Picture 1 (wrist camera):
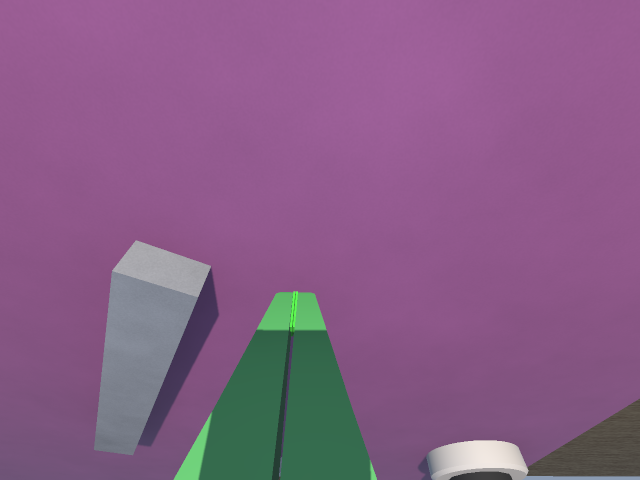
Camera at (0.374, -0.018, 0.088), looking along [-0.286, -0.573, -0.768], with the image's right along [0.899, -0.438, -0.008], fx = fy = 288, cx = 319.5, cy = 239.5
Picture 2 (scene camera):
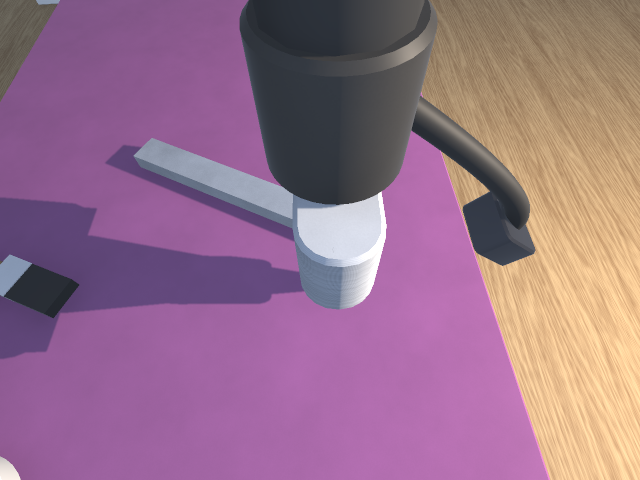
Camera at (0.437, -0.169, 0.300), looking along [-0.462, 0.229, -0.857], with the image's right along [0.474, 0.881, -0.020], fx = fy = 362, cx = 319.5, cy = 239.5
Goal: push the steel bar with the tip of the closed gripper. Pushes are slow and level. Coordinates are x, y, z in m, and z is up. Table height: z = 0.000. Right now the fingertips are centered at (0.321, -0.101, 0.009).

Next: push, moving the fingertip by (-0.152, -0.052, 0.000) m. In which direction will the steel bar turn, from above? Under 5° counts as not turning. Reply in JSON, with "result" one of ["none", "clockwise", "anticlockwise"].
{"result": "none"}

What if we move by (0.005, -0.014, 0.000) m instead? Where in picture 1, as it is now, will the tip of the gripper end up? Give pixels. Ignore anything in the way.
(321, 311)

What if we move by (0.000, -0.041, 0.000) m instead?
(335, 343)

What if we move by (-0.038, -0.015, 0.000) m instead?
(243, 335)

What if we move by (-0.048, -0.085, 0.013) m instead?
(293, 416)
